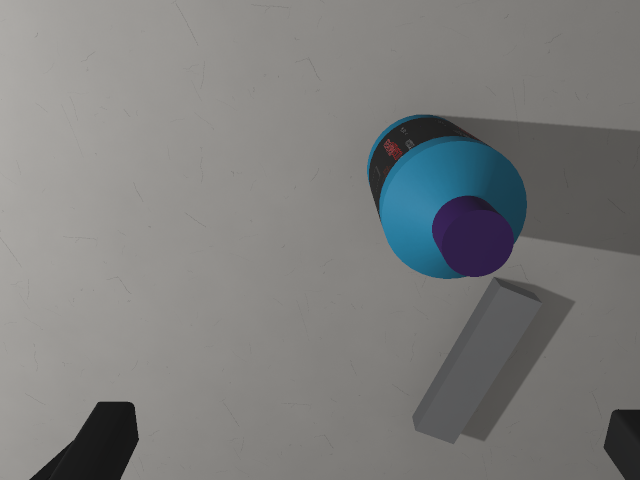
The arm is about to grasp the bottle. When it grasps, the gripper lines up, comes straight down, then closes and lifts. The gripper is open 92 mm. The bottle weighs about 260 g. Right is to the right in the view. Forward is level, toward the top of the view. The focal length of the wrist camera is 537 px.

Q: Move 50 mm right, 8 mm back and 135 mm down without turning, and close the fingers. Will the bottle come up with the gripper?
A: Yes.

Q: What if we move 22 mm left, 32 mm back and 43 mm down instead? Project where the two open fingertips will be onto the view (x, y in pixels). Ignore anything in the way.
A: (125, 412) and (439, 417)
